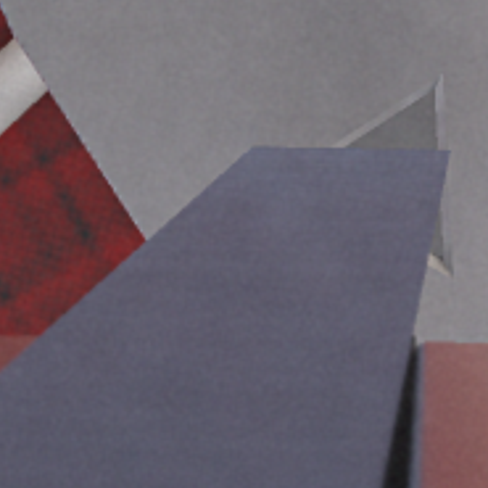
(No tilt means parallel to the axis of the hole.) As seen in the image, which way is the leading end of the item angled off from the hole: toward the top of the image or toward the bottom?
bottom

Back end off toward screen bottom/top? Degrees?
Toward screen top, 2°

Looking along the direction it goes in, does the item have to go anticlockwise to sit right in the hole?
Yes

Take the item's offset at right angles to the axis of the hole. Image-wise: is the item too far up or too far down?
Too far up

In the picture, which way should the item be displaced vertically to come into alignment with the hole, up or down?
Down

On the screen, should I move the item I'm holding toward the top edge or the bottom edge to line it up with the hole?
bottom

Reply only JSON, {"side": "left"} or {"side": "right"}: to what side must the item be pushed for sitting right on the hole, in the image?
{"side": "right"}

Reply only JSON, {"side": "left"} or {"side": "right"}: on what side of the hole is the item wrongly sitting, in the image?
{"side": "left"}

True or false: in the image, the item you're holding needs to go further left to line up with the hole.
False
